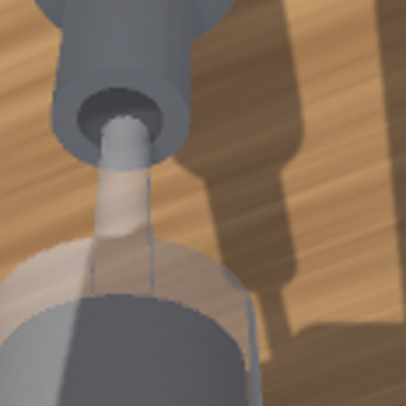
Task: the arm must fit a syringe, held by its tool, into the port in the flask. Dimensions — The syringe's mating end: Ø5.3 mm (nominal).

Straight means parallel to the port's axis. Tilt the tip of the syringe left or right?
Right

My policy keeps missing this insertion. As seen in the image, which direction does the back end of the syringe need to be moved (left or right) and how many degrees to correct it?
Left, 2 degrees

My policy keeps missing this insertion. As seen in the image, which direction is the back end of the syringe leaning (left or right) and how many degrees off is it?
Right, 2 degrees
